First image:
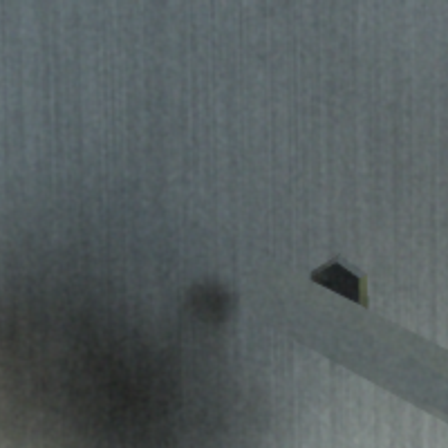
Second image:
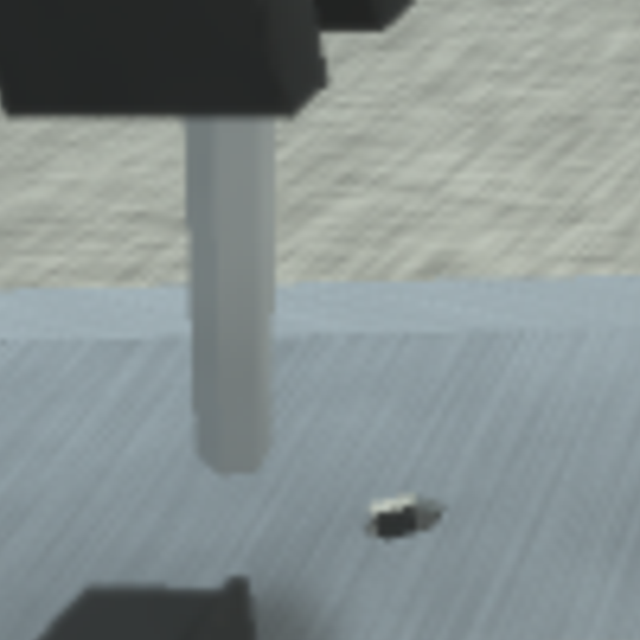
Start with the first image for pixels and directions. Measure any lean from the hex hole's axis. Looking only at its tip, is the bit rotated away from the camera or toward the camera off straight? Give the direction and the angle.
Toward the camera, 15°
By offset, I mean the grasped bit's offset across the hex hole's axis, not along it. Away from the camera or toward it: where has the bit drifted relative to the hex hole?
Toward it
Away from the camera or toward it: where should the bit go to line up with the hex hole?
Away from it
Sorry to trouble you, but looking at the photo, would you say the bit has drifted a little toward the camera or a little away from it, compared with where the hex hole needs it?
toward
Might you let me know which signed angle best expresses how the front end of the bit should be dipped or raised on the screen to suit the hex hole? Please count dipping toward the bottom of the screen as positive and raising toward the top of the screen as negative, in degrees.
+27°
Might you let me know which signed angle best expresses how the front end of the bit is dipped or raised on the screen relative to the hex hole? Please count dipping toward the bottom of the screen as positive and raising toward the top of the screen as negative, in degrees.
-27°
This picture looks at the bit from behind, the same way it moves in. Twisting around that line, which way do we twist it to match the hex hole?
Counterclockwise.
